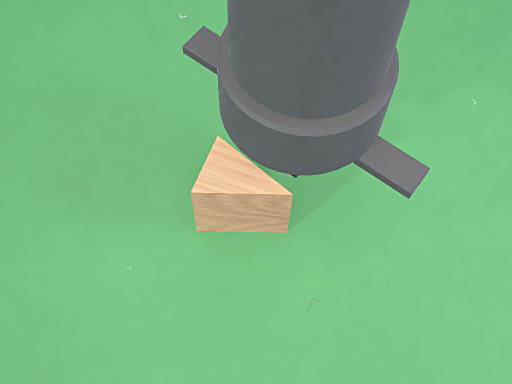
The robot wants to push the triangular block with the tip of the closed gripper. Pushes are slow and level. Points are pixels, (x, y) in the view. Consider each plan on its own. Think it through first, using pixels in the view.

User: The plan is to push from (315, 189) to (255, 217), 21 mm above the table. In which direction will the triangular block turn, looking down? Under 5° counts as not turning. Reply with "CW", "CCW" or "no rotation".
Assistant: Center of mass: (234, 194)
Looking along the push, its line passes 14 mm left of the center of mass.
Pushing on the left turns it clockwise.
Answer: CW

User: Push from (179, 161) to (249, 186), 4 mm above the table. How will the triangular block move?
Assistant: Center of mass: (234, 194)
Looking along the push, its line passes 15 mm left of the center of mass.
Pushing on the left turns it clockwise.
Answer: It slides, and turns clockwise by about 30° (seen from above).
